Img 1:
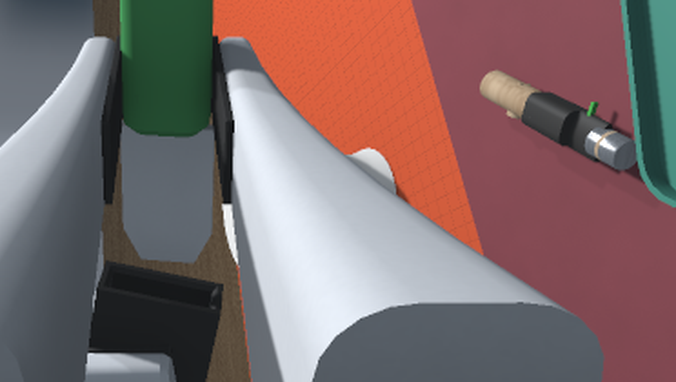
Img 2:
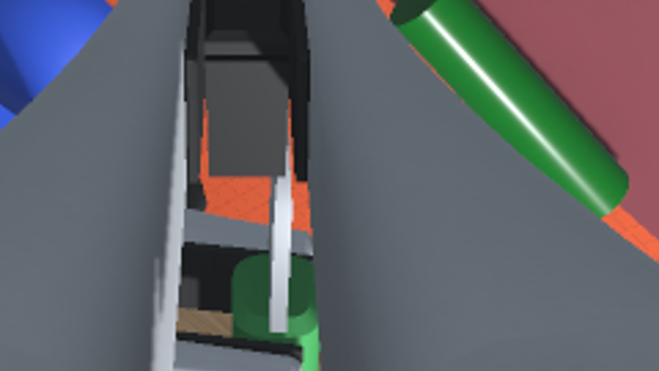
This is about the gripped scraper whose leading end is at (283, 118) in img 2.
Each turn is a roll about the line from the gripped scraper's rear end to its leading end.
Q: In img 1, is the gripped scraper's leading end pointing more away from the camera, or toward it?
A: away
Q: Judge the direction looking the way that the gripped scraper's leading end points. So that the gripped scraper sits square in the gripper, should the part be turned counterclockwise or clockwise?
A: counterclockwise
